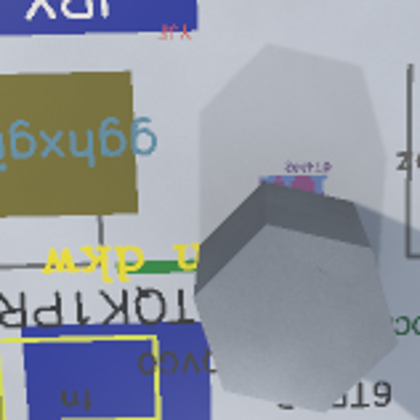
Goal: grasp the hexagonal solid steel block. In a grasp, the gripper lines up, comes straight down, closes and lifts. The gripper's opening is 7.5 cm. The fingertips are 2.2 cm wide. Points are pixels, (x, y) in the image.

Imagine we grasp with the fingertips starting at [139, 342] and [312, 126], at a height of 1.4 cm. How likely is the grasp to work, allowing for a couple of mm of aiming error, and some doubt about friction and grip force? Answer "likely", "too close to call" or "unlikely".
too close to call
